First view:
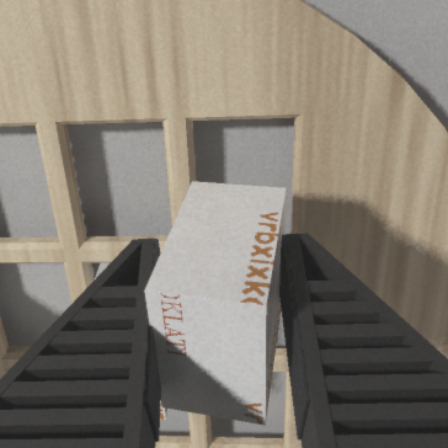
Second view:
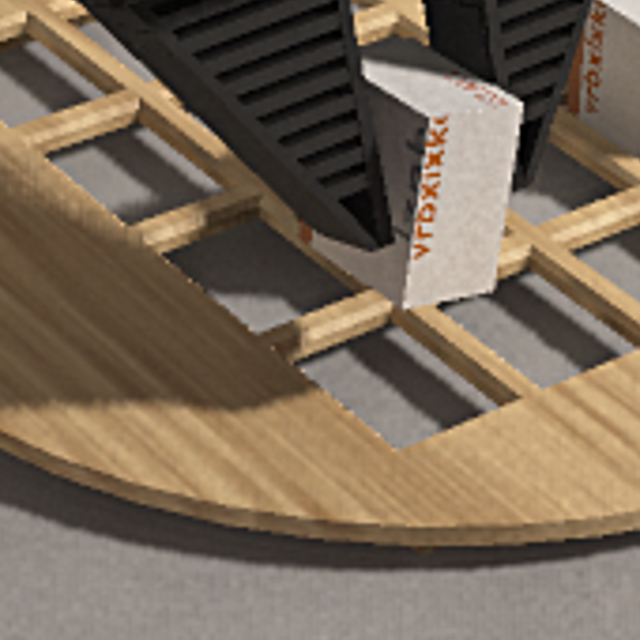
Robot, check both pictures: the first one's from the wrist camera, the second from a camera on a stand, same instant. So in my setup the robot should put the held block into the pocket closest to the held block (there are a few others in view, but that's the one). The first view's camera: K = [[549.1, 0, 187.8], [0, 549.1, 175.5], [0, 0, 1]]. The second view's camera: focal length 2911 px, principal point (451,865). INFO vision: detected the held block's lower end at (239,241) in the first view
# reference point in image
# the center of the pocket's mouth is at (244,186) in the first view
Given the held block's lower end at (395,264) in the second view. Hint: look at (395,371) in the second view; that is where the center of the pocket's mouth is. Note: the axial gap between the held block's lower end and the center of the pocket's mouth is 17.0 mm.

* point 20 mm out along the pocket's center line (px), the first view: (246,239)
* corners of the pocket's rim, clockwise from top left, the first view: (191,123), (296,119), (292,243), (198,243)
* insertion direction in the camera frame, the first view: [0.07, -0.47, 0.88]
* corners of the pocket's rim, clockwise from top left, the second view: (280,346), (392,302), (511,396), (398,444)
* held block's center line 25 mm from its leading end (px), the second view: (417,101)
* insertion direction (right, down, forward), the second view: [-0.04, 0.71, 0.70]
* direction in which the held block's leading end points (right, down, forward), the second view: [-0.14, 0.81, 0.58]
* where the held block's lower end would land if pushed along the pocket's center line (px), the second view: (392,360)
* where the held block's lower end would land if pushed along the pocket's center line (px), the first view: (238,196)

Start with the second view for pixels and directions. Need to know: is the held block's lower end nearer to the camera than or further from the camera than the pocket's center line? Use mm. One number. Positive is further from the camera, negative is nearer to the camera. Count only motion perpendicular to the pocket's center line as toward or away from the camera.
3

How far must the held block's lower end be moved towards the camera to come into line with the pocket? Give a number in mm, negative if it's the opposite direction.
3

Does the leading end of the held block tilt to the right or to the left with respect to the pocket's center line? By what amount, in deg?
left, 6 degrees

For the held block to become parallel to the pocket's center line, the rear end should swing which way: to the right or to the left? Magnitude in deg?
left, 6 degrees

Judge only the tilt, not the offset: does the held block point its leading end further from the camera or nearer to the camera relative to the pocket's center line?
nearer

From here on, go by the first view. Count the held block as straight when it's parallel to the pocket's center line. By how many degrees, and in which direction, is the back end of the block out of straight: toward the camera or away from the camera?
3°, away from the camera

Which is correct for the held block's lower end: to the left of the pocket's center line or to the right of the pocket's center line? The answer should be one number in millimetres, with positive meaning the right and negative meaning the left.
-1

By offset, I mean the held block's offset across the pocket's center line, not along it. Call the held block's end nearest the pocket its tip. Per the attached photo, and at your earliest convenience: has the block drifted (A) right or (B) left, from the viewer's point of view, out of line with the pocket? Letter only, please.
B
